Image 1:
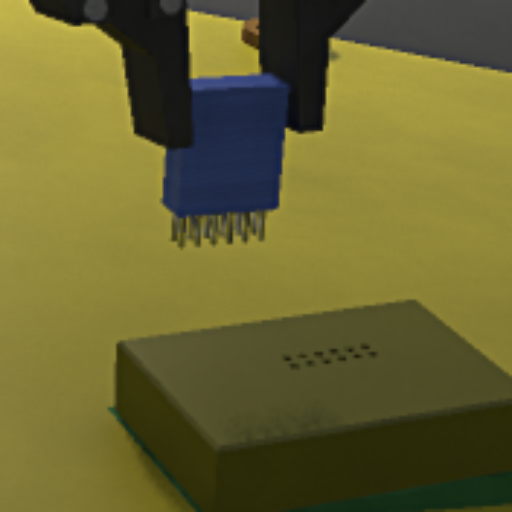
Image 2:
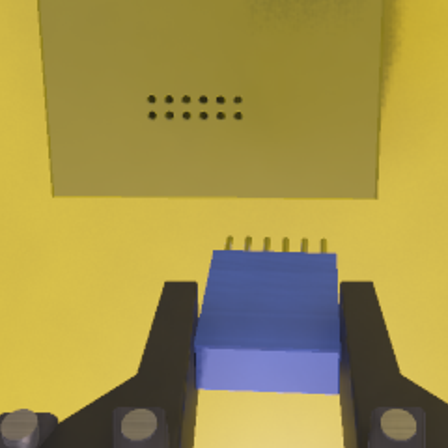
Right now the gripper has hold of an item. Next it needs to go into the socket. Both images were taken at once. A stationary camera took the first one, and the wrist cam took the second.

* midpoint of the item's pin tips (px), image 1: (217, 240)
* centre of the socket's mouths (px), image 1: (330, 356)
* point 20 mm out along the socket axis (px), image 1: (337, 264)
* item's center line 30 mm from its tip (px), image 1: (228, 97)
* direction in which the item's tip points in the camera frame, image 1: [-0.07, 0.92, 0.39]
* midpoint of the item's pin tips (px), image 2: (276, 248)
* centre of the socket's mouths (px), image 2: (194, 107)
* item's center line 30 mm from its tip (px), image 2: (267, 357)
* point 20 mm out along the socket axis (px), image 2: (184, 151)
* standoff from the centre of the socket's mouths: 19 mm
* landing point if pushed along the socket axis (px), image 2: (277, 197)
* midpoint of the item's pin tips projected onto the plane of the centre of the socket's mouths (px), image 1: (213, 327)
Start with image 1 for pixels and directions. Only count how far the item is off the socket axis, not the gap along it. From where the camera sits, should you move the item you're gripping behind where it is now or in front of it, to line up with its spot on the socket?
In front
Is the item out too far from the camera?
Yes
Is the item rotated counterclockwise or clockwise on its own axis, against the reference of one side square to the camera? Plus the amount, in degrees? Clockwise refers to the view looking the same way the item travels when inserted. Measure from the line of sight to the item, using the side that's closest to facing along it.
counterclockwise, 26 deg
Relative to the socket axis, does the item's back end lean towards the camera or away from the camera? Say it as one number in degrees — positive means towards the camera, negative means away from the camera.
-2
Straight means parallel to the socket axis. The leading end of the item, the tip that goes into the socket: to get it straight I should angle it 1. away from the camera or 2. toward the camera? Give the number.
1
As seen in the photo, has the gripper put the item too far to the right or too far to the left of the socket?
It has put it too far to the left.
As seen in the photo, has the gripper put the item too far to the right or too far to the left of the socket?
It has put it too far to the left.
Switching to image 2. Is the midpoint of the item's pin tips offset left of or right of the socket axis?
right
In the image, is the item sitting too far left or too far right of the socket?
Right
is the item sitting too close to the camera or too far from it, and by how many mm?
too far from the camera, 18 mm
